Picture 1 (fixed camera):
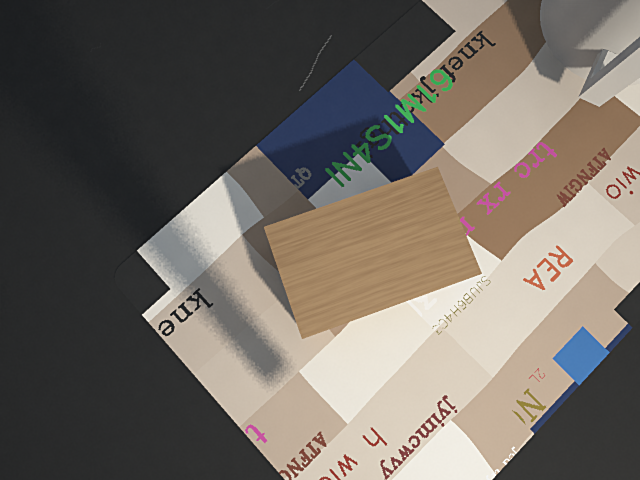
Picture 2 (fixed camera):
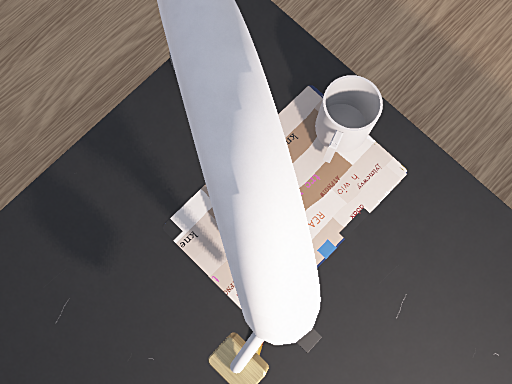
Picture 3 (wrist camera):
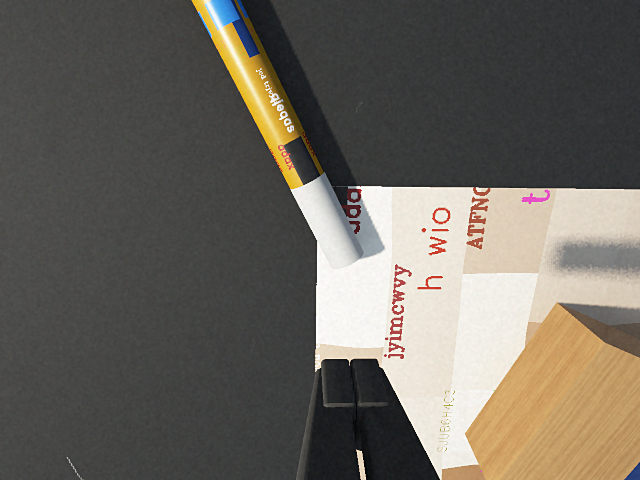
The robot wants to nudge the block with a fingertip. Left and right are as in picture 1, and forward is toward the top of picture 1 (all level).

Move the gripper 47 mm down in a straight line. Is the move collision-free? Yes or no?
Yes
